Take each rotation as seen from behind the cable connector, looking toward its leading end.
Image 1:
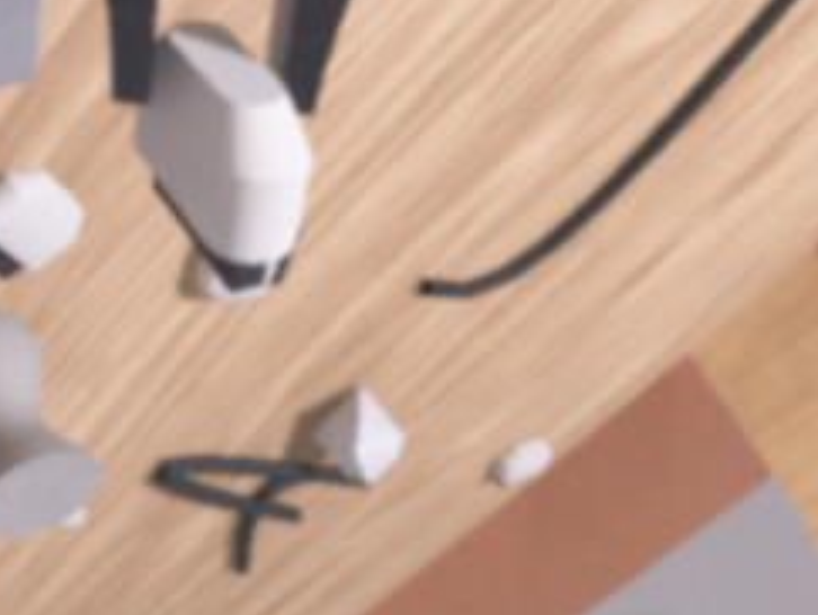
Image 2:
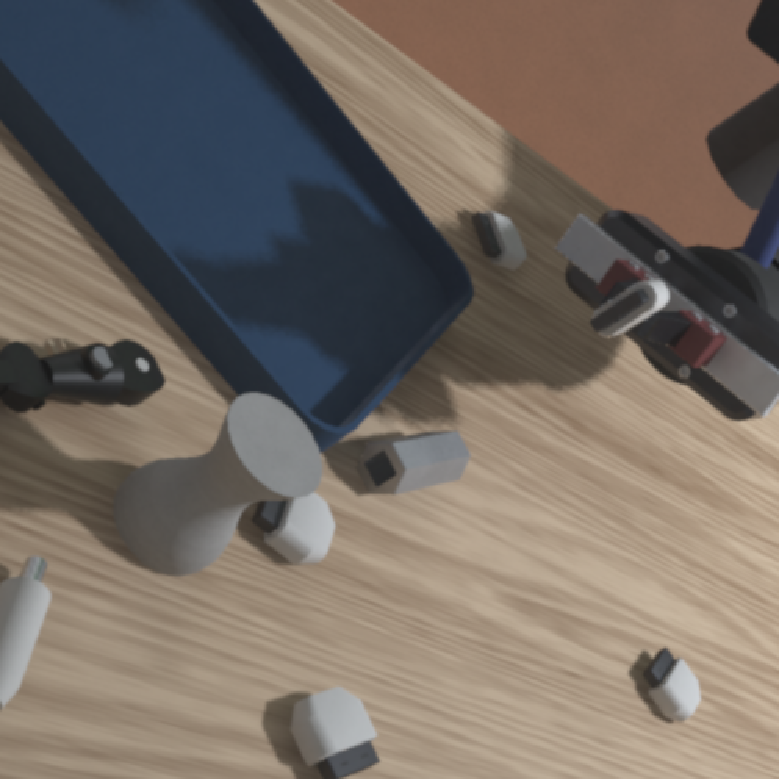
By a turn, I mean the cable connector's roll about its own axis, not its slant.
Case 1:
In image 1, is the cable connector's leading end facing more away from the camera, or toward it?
Away
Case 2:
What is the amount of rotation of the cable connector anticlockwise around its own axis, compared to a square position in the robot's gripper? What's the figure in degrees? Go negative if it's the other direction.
22
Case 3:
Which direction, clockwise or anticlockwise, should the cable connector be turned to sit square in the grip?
Clockwise
